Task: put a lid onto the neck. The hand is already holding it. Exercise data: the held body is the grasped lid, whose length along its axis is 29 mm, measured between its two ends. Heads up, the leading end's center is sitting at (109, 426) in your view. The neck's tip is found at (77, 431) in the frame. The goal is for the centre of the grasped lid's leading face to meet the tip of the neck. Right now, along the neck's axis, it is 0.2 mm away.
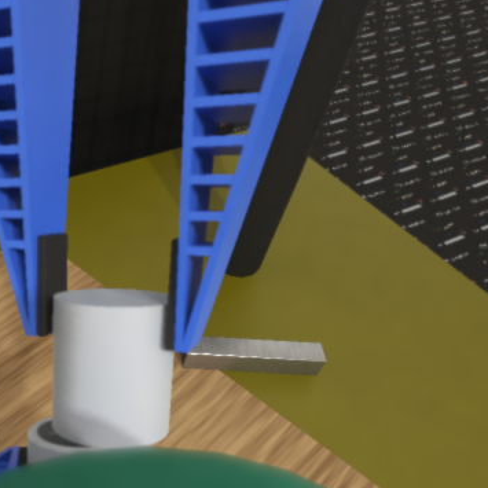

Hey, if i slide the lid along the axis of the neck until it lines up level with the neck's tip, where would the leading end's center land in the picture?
(109, 427)
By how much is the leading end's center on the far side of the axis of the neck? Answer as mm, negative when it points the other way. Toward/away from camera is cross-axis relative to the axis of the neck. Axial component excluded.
3
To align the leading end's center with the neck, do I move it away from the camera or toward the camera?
Toward
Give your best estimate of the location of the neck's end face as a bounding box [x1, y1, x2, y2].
[30, 415, 125, 450]
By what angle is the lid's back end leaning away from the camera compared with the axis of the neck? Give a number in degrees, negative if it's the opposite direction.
0.0
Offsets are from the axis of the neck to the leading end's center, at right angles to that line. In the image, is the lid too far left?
No
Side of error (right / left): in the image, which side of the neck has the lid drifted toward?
Right
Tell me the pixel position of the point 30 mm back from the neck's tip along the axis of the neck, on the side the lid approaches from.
(80, 294)
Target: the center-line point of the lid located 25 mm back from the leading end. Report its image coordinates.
(114, 316)
